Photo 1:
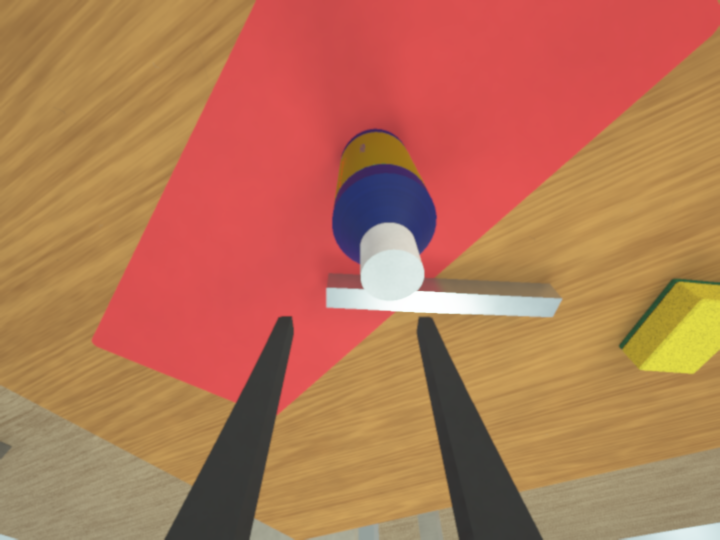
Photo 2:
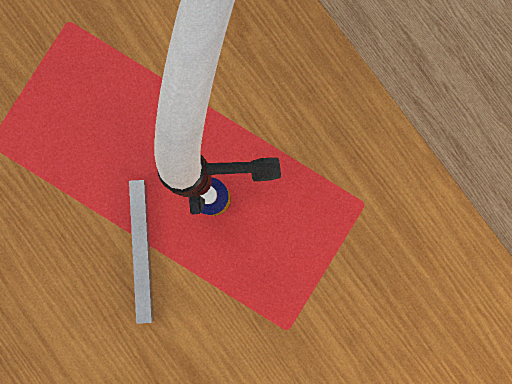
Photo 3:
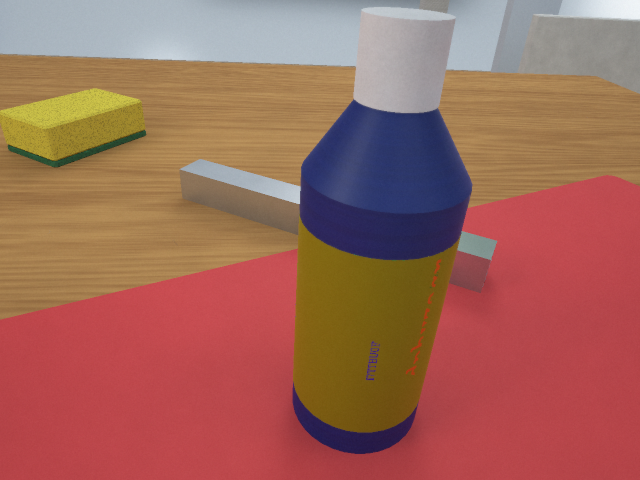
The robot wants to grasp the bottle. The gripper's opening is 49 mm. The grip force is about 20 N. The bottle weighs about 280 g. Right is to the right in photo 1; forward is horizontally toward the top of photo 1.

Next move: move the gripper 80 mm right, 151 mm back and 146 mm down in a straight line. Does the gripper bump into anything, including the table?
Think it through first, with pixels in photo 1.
Path of the gripper's tip: (355, 323) to (433, 331)
Height above the table: 195 mm to 48 mm
Nothing is in the way.
Answer: No
